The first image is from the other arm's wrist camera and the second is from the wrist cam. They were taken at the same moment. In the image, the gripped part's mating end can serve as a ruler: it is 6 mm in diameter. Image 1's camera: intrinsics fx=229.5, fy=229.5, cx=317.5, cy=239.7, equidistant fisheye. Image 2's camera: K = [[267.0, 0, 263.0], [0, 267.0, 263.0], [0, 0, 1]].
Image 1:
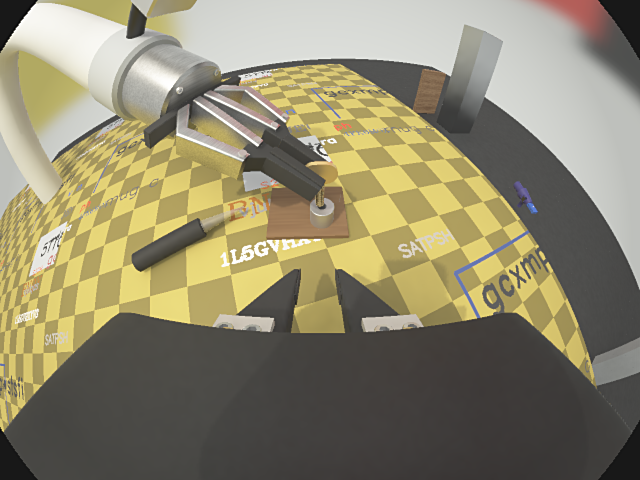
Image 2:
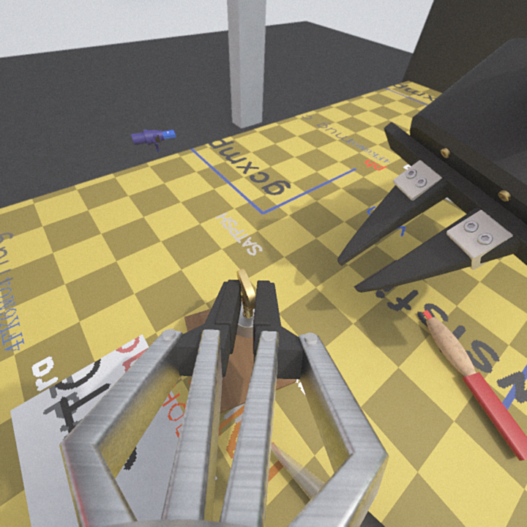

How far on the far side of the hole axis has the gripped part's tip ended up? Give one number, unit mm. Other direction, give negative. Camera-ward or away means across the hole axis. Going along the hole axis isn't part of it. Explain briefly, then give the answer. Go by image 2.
Image 2: lower end at [248, 314], hole at [247, 313]
Image 1: lower end at [319, 203], hole at [322, 206]
Let g be the gap along the axis, d the offset away from image 2's camera, and s the offset to the right in image 2
s ≈ 0.4 mm
In image 2 it looks -0.3 mm out along the axis: 0.47 g + 0.88 d = -0.3
In image 1 it looks 1.7 mm out along the axis: 0.67 g - 0.19 d - 0.72 s = 1.7
Solving: g = 2.5 mm, d = -1.7 mm
Answer: -1.7
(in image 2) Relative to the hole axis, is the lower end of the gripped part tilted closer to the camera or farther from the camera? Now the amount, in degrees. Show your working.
If it were straight, the gripped part would be seen about 28° from end-on
It's seen about 27° from end-on
Its back end leans 28 - 27 = 1° closer to the camera, so its lower end points farther from the camera
Answer: Farther, 1°
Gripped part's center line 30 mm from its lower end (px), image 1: [320, 169]
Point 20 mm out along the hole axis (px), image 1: [322, 185]
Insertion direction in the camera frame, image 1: [-0.01, 0.55, 0.84]
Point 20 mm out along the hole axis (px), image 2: [247, 296]
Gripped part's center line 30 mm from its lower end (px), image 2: [246, 286]
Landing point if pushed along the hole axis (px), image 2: [248, 316]
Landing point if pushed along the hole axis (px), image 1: [319, 206]
